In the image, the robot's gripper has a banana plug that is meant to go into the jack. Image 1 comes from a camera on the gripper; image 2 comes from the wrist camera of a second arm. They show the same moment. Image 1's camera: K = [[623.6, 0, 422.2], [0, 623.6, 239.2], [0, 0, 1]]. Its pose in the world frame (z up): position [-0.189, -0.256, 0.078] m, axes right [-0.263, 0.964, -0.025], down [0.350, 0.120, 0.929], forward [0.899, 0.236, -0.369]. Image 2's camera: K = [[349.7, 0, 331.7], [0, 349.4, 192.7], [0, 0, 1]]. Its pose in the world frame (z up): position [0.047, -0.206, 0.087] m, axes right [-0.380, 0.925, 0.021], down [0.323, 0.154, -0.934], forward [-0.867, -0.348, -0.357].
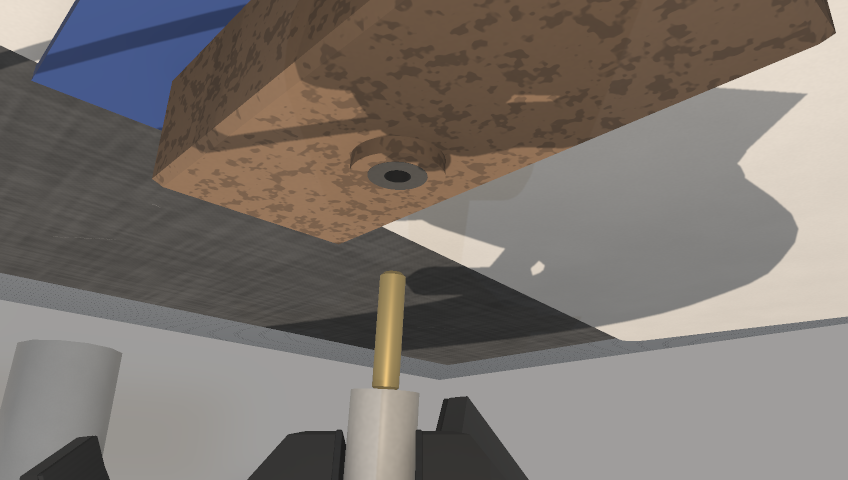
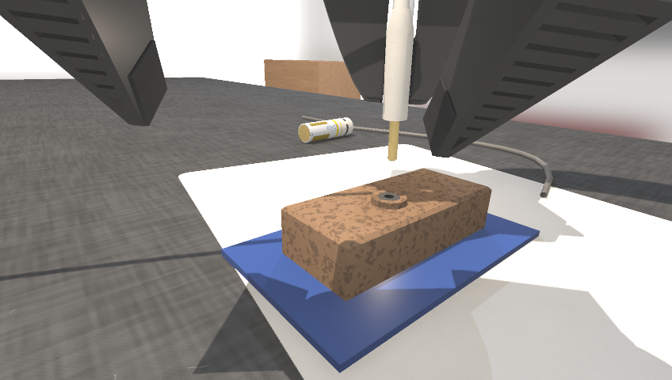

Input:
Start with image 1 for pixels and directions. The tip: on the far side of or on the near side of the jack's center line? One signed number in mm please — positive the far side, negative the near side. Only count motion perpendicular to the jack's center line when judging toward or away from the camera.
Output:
0
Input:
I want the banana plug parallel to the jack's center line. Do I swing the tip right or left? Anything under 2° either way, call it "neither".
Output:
neither
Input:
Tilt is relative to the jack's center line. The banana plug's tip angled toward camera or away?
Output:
toward
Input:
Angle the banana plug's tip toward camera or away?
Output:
away
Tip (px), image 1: (393, 273)
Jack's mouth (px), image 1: (397, 176)
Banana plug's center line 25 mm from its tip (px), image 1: (381, 441)
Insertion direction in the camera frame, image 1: [0.03, -0.93, 0.37]
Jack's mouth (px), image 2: (389, 196)
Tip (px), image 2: (392, 159)
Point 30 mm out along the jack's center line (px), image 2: (394, 129)
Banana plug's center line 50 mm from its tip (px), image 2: (400, 32)
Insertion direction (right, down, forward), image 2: [-0.02, 0.93, 0.36]
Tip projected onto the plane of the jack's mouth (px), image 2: (389, 196)
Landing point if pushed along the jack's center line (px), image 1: (397, 175)
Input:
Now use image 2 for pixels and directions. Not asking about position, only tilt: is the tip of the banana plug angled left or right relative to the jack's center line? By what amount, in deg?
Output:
Right, 1°
